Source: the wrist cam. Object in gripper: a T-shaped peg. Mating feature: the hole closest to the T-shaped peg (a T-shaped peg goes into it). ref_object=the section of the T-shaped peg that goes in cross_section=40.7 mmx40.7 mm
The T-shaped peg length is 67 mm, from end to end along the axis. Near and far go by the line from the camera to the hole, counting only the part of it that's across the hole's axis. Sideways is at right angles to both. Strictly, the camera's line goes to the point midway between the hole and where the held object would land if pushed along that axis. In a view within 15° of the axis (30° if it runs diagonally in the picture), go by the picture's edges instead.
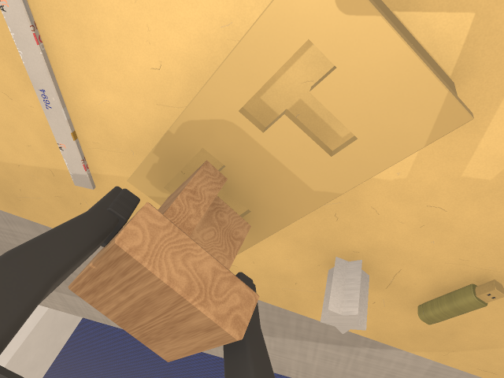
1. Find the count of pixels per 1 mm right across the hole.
1.9
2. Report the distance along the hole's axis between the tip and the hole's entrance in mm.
2 mm
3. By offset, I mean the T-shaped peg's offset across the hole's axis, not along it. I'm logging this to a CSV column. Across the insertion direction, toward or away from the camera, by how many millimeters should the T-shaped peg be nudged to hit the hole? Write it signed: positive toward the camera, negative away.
4
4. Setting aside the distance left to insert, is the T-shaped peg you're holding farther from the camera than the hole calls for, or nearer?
Farther
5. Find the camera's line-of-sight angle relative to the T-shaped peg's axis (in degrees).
48°
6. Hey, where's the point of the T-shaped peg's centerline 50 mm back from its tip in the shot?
[168, 278]
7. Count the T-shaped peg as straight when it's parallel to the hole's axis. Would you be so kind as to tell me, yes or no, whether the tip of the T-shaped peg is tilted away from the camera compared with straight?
Yes
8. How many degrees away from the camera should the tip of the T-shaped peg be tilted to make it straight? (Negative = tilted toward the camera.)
-2°
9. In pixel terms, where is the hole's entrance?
[213, 193]
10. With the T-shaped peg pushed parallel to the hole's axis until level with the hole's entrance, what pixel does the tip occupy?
[217, 202]
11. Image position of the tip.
[216, 204]
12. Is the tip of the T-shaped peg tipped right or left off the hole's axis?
right
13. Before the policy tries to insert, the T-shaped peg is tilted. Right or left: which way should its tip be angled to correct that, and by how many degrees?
Left, 5 degrees
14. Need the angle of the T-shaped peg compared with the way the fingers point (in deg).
27°
